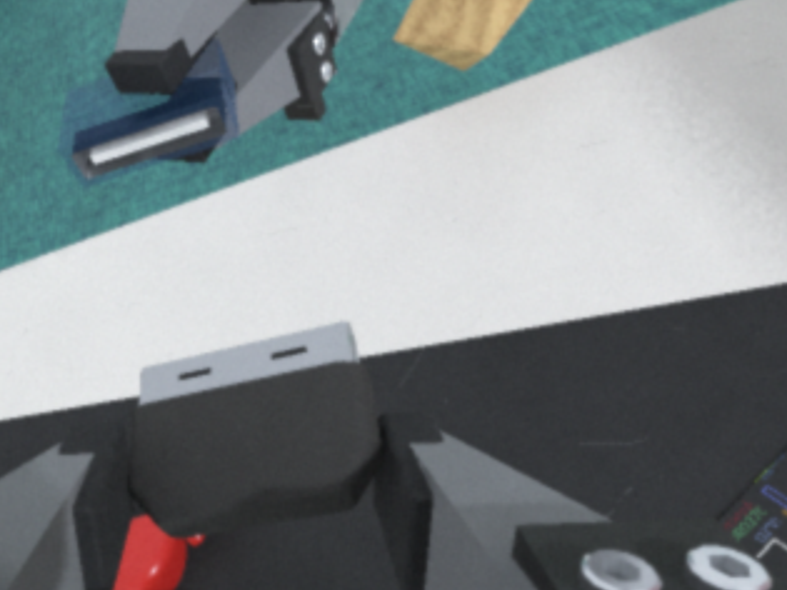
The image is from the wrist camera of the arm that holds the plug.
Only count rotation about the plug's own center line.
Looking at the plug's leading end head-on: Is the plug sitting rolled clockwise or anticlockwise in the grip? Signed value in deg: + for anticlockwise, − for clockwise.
-17

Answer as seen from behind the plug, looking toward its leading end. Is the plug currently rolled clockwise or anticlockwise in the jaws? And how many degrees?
anticlockwise, 17 degrees

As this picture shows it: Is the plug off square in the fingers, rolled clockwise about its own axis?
no
